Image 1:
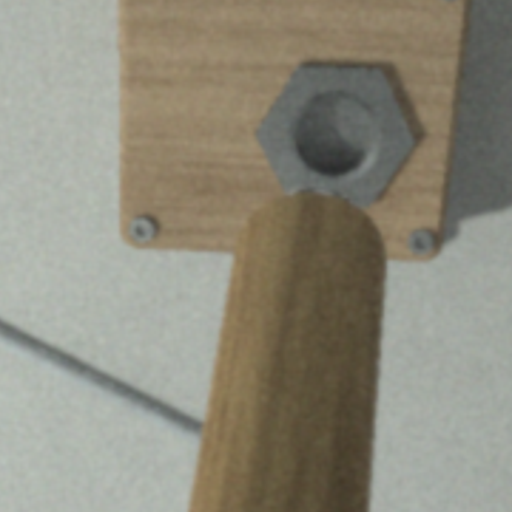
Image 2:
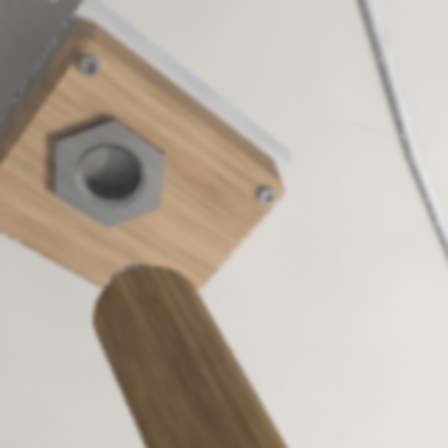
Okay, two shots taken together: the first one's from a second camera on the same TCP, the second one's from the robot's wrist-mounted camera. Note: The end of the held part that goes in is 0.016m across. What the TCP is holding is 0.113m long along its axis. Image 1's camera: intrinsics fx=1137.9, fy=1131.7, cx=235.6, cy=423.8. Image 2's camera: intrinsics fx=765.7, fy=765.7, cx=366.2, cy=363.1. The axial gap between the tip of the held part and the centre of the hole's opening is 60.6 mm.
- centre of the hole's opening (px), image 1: (334, 138)
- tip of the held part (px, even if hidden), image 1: (314, 225)
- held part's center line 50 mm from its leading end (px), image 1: (292, 401)
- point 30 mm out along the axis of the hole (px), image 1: (341, 170)
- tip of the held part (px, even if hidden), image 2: (137, 293)
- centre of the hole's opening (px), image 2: (110, 176)
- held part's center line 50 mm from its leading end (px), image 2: (193, 402)
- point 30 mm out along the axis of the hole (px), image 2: (110, 225)
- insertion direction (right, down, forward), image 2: [-0.24, -0.62, 0.75]
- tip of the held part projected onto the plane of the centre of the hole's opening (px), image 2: (133, 181)
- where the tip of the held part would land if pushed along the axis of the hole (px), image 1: (306, 149)
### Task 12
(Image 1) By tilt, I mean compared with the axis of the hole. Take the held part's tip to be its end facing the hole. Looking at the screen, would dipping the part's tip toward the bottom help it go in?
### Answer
Yes
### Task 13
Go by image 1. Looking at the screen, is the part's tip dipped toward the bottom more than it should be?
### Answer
No
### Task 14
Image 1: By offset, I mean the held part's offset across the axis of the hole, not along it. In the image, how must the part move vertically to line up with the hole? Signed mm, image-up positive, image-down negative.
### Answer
+2.4 mm
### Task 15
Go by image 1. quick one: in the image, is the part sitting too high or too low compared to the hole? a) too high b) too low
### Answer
b
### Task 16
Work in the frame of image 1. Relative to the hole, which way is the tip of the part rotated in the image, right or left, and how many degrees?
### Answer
Right, 5 degrees
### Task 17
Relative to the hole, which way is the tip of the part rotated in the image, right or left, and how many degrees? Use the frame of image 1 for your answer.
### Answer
Right, 5 degrees
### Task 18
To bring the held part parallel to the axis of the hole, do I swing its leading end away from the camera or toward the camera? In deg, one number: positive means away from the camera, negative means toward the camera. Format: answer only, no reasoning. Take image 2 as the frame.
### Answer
-8
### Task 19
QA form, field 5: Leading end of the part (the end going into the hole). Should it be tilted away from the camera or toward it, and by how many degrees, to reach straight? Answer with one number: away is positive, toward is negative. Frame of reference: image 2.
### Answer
-8°
